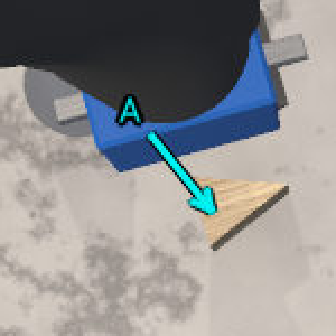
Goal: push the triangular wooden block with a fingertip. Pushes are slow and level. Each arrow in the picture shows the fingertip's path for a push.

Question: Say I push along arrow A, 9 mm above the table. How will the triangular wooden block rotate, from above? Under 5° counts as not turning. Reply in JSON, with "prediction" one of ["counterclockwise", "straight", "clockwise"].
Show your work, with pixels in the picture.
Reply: The push goes from (151, 136) to (211, 210).
In the picture, it goes mostly down.
The center of mass is at (230, 206).
The push's line passes left of the center of mass.
Pushing down, left of the center of mass, turns it counterclockwise.
Answer: {"prediction": "counterclockwise"}
